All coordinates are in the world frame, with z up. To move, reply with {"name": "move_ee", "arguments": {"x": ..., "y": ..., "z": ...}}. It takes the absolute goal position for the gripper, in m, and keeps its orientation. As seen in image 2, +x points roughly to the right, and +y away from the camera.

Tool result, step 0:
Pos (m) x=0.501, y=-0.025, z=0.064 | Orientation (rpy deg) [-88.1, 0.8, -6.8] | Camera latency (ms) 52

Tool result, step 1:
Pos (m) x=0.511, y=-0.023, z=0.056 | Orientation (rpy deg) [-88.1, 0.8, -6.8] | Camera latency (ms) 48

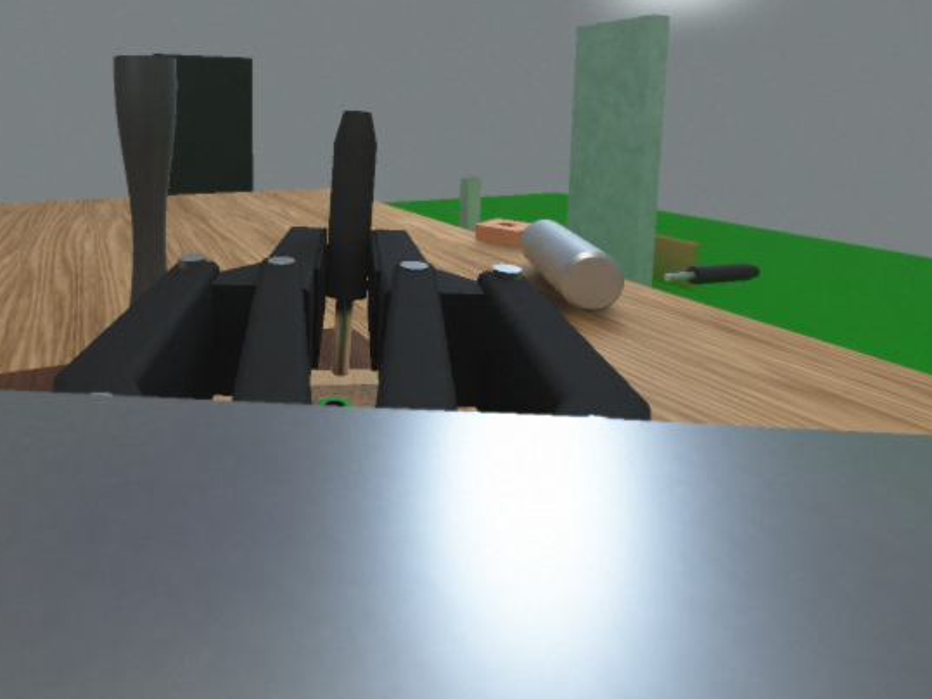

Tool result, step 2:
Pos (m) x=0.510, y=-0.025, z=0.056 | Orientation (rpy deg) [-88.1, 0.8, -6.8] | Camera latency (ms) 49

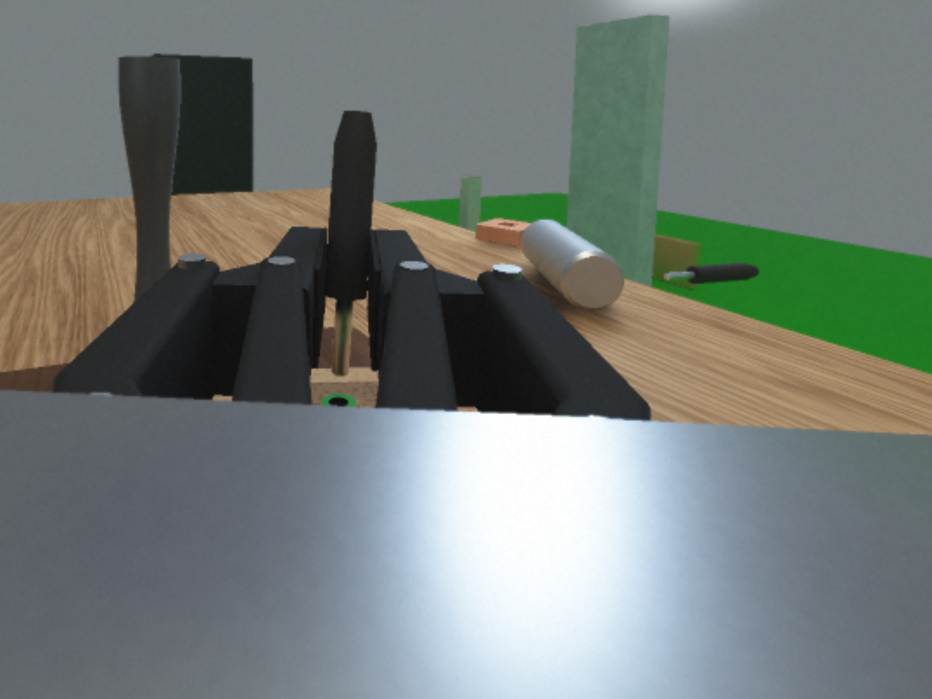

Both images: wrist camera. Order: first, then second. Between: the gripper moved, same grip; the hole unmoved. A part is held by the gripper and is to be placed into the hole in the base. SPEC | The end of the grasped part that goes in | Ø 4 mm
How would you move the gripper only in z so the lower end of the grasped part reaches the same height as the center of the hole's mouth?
{"name": "move_ee", "arguments": {"x": 0.510, "y": -0.025, "z": 0.051}}
